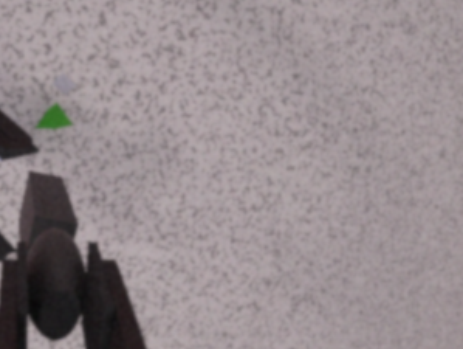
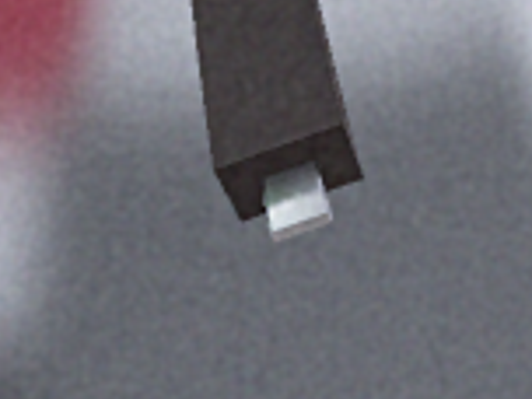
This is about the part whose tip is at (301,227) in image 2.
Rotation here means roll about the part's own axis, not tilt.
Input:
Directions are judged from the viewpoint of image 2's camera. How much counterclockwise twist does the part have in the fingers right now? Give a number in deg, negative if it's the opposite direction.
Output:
11.4

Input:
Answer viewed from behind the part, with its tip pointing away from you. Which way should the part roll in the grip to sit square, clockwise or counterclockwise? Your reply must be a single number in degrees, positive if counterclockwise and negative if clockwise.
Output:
11.4
